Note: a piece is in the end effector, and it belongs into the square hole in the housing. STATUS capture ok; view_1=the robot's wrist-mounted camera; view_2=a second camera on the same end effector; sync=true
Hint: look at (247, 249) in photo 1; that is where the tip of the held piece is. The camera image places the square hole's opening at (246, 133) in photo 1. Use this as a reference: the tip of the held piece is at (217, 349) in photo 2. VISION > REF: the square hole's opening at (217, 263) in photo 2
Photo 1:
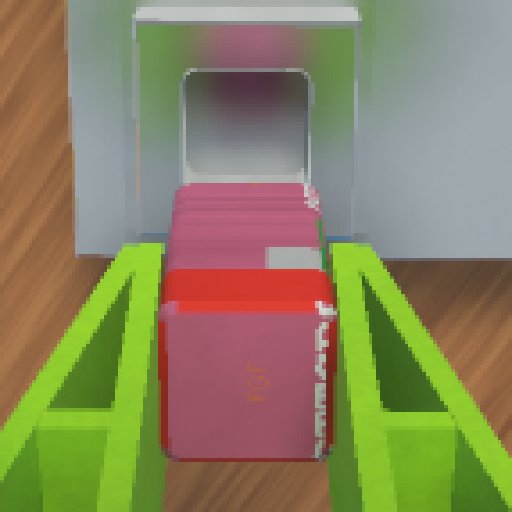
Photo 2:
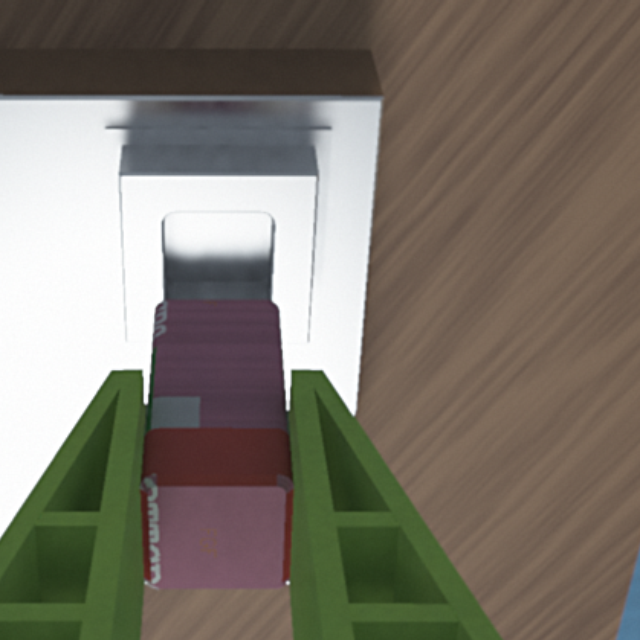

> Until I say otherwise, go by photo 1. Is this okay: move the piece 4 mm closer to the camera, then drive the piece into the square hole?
Yes. It's already straight, so go ahead.
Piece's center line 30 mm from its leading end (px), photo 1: (246, 382)
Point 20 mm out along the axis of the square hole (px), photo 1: (244, 187)
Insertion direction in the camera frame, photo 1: [0.01, -0.39, 0.92]
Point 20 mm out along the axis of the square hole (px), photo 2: (218, 349)
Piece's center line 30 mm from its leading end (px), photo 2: (216, 532)
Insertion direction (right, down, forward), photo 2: [0.00, -0.60, 0.80]
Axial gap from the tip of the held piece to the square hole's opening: 26 mm
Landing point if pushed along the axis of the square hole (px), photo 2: (216, 233)
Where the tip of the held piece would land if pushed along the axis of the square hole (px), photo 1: (248, 169)
